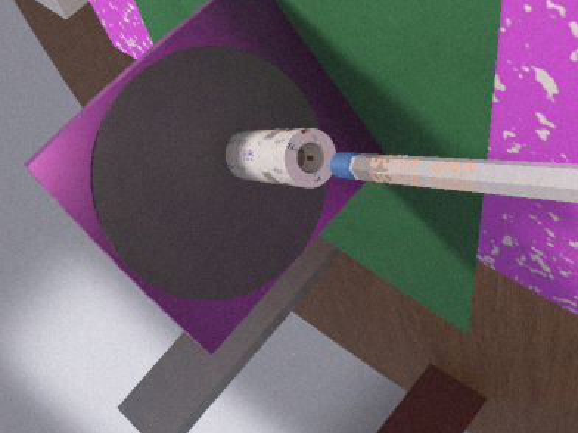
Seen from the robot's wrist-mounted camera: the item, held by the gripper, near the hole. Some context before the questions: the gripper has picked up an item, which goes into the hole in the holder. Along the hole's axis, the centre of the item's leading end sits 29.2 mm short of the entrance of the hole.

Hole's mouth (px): (310, 158)
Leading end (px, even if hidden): (339, 164)
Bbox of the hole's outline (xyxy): [296, 142, 324, 173]
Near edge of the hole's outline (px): (296, 157)
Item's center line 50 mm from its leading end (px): (424, 171)
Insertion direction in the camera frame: [-0.64, -0.04, 0.77]
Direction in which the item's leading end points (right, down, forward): [-0.63, -0.05, 0.77]
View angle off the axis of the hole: 29 degrees
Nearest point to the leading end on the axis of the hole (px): (348, 159)
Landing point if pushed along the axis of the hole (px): (302, 162)
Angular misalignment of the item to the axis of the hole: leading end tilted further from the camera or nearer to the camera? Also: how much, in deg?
0 degrees
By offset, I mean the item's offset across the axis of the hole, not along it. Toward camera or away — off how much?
3.8 mm toward the camera.
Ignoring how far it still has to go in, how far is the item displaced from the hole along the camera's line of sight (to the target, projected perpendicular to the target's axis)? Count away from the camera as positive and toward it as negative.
-3.8 mm
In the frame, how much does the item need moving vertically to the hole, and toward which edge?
2.0 mm, toward the top edge
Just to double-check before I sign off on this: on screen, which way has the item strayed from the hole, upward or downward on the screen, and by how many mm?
Downward, 2.0 mm
